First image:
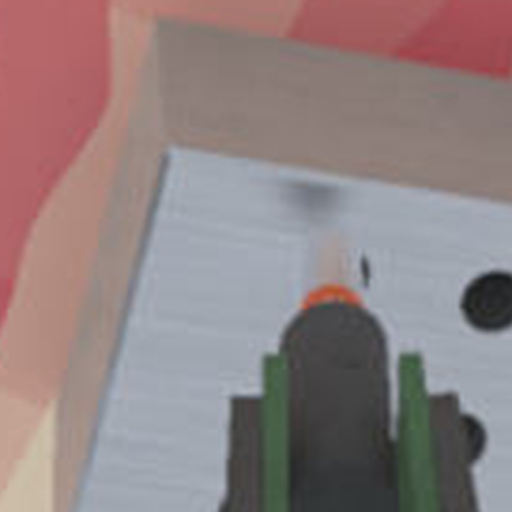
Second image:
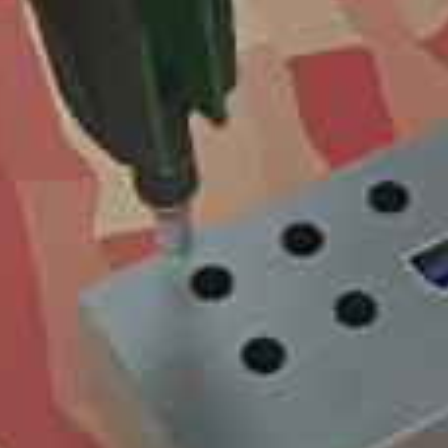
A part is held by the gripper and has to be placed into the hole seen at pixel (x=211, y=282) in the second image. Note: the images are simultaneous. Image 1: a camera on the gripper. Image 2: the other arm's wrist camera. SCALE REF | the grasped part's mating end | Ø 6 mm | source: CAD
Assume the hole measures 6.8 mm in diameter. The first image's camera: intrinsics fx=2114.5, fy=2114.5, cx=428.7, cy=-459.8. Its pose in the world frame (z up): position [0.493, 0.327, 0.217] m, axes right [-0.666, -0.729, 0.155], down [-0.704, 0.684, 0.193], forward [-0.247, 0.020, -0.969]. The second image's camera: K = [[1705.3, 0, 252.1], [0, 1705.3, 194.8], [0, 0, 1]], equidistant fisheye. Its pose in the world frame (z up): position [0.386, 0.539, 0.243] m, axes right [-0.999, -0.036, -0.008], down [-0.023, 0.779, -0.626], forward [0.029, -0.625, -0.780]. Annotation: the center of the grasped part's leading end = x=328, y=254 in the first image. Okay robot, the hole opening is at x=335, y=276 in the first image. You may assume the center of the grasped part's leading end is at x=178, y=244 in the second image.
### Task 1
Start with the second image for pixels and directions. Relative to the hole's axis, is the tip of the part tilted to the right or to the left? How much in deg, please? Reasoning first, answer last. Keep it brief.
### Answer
Tip at x=178, y=244
10 mm back along its center line: x=171, y=206
If it were straight, that would be at x=175, y=203
The difference has a component of 4.5 px to the left
At about 6.81 px/mm, that's 4.5 / 6.81 = 0.7 mm
Its tail end leans asin(0.7 / 10) = 4° that way, so its tip points to the right
Final answer: 4° right
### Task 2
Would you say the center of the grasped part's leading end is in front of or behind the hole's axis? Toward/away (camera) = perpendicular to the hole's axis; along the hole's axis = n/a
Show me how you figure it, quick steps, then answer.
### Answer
The second image: tip at x=178, y=244, hole at x=211, y=282
The first image: tip at x=328, y=254, hole at x=335, y=276
Let g be the gap along the axis, d the offset away from the second image's camera, and s the offset to the right in the second image
s ≈ -4.7 mm
In the second image it looks 6.1 mm out along the axis: 0.59 g + 0.81 d + 0.01 s = 6.1
In the first image it looks -2.0 mm out along the axis: 0.51 g - 0.53 d + 0.68 s = -2.0
Solving: g = 5.8 mm, d = 3.3 mm
Final answer: behind
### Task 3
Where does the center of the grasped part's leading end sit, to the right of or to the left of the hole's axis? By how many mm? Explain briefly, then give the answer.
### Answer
Tip at x=178, y=244, hole at x=211, y=282
Gap along the axis ≈ 5.7 mm
Pushed straight in, it lands at x=180, y=266
Its miss has a component of 30.6 px to the left
Scale that way ≈ 6.51 px/mm
Offset = 30.6 / 6.51 = 4.7 mm
Final answer: 4.7 mm left
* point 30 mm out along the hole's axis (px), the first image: x=375, y=467
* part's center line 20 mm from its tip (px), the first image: x=334, y=377
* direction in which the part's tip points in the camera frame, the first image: [-0.07, -0.19, 0.98]
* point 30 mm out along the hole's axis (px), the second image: x=206, y=156
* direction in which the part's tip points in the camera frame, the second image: [0.07, 0.58, 0.81]
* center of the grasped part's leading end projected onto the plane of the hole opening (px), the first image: x=322, y=223
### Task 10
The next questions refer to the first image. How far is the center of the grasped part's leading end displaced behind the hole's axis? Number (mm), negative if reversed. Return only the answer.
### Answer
-5.8
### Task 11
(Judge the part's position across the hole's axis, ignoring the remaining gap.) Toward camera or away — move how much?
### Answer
5.8 mm away from the camera.
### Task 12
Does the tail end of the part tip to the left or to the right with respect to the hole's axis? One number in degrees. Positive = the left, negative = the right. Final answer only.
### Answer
5
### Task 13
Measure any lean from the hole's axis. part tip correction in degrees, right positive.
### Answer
-5
